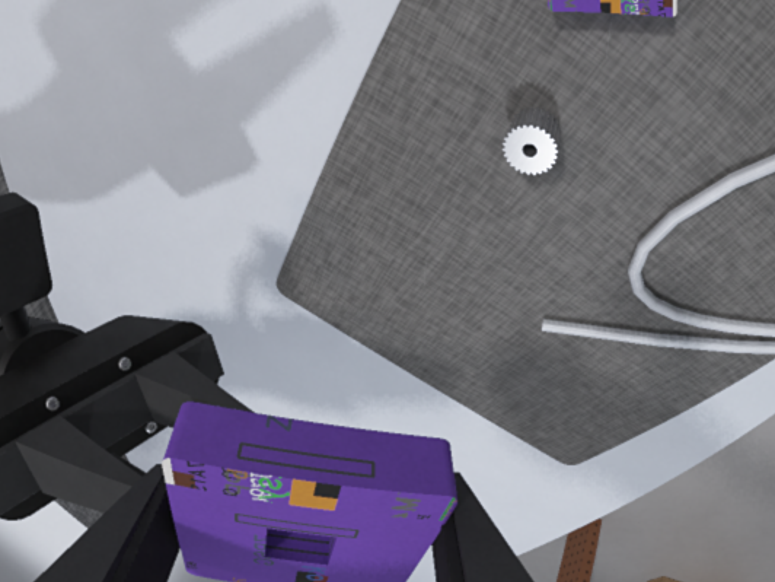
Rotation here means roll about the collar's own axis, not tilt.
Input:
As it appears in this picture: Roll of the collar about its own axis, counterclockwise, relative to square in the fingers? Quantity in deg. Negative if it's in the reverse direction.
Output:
-11

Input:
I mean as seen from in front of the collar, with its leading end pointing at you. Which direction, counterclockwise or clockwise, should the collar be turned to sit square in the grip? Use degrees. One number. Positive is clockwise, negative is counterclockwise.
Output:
11

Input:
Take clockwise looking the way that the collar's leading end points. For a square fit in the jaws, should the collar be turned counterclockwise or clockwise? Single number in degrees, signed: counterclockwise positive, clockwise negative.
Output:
11

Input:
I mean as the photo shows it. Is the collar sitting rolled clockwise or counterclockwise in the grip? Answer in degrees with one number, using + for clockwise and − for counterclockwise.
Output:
11
